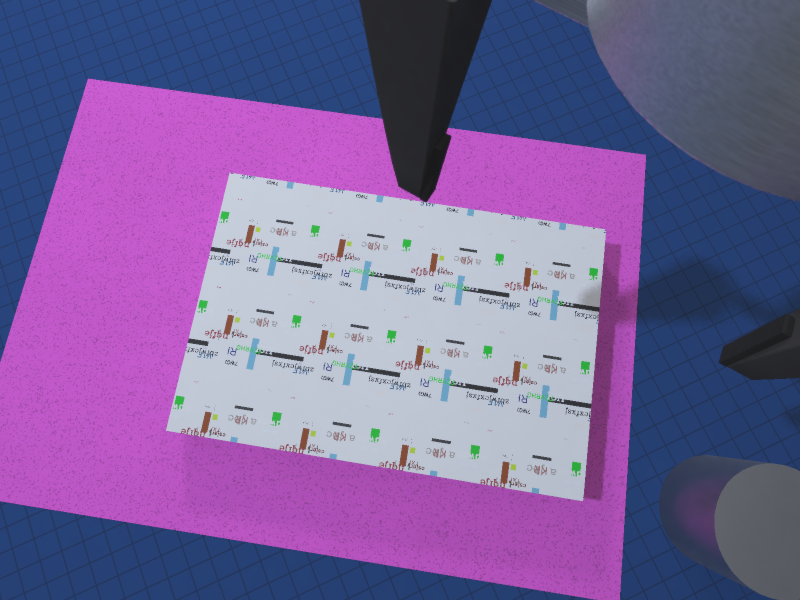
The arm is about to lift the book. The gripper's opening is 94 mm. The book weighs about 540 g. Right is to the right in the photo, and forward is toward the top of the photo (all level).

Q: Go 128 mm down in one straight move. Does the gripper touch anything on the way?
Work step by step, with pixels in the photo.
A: Path of the gripper's tip: [570, 273] to [495, 336]
Height above the table: 146 mm to 18 mm
After 123 mm, a finger hits the book at [419, 285].
Answer: Yes
